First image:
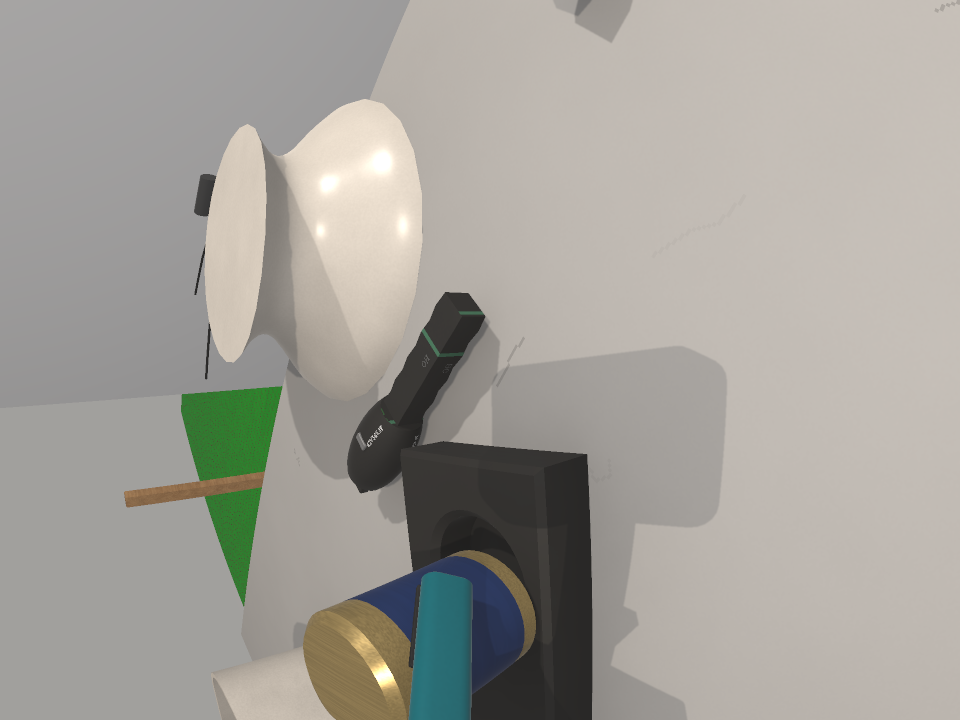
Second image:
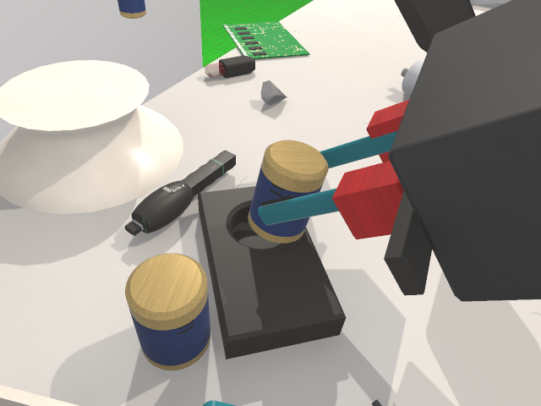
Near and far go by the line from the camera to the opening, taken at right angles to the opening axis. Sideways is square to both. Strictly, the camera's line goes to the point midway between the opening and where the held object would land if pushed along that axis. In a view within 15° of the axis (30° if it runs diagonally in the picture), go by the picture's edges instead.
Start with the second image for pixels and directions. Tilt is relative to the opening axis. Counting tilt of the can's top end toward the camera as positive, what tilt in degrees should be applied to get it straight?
3°

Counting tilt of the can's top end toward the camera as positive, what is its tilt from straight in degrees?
-3°

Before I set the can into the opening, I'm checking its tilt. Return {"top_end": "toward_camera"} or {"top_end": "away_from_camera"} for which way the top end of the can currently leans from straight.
{"top_end": "away_from_camera"}

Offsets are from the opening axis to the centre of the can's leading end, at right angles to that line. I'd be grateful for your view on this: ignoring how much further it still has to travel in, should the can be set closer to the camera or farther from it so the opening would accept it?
farther

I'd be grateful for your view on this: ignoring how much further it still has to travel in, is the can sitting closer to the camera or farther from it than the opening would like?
closer

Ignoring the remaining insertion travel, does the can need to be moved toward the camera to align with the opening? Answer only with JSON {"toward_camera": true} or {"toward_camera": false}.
{"toward_camera": false}

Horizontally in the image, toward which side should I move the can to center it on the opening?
The left.

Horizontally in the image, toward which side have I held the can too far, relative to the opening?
The right.

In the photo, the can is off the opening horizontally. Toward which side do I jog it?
The left side

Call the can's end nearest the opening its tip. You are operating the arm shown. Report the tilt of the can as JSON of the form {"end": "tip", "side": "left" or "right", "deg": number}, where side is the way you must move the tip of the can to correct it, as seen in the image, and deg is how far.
{"end": "tip", "side": "right", "deg": 9}
